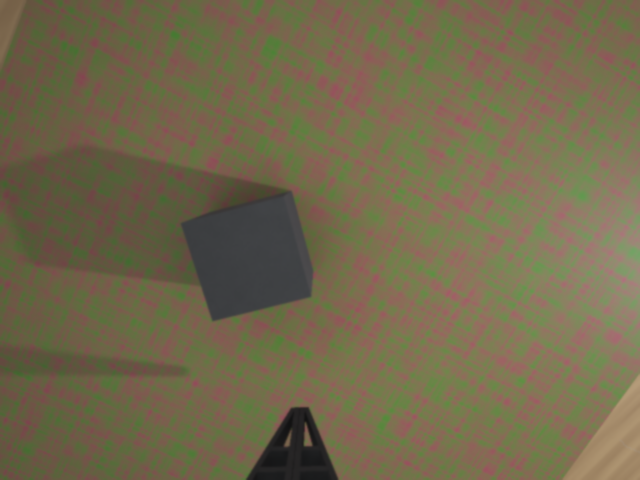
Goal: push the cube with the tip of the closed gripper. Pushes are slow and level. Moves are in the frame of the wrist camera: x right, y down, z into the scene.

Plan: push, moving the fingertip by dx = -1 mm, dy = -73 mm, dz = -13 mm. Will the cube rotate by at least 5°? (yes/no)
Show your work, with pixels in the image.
The push goes from (300, 412) to (296, 240).
In the image, it goes mostly up.
The center of mass is at (255, 250). Projected to the push's height, it's at (252, 254).
The push's line passes right of the center of mass.
Pushing up, right of the center of mass, turns it counterclockwise.
Answer: yes

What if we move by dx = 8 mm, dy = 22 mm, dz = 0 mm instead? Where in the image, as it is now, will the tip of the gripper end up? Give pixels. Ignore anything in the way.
(319, 463)

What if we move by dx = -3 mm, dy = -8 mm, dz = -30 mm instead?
(286, 427)
